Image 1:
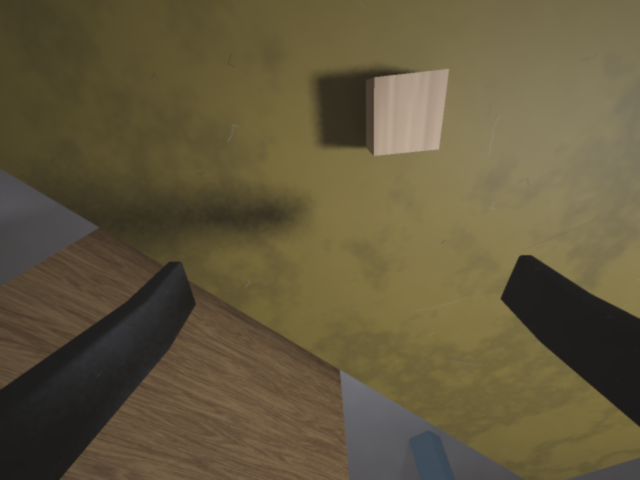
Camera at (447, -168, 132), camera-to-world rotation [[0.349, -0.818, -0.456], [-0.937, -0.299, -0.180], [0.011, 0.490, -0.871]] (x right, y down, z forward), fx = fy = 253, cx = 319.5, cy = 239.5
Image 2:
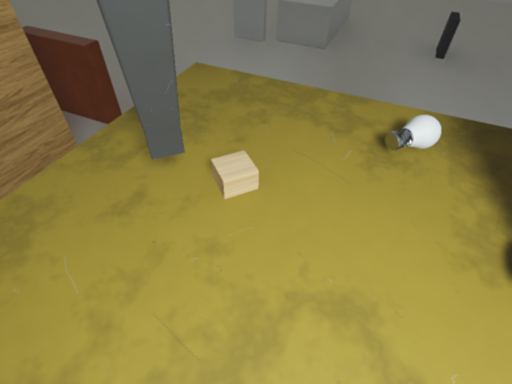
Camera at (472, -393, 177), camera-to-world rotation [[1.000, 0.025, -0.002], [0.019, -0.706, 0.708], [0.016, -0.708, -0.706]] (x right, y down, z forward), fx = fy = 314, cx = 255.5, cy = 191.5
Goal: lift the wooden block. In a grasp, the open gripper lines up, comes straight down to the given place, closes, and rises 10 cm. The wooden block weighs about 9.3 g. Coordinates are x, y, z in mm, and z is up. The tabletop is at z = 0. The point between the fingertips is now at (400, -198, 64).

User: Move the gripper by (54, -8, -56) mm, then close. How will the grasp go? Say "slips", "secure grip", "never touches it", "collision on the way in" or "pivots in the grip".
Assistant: secure grip

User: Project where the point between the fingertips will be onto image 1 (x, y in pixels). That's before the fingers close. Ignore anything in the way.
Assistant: (399, 115)

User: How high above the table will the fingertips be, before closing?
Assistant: 8 mm
